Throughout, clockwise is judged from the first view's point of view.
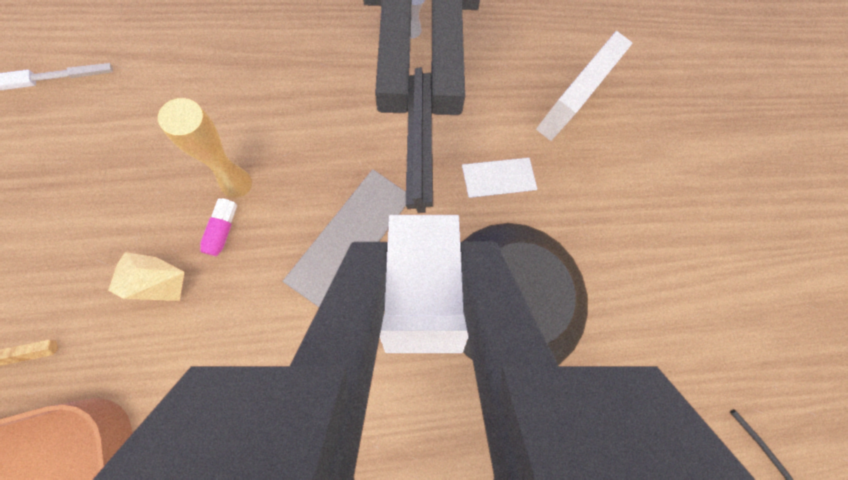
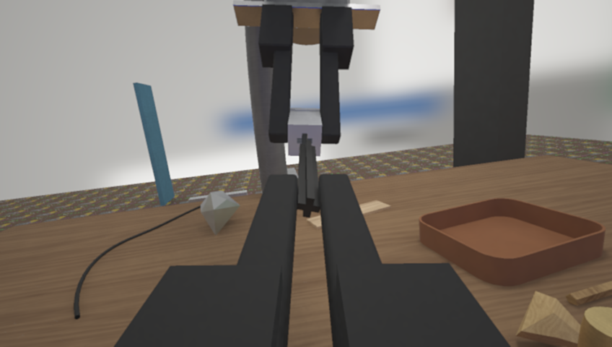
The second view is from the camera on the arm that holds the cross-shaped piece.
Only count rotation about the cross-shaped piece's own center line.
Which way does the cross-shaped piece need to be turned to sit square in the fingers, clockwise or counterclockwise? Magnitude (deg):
12° clockwise
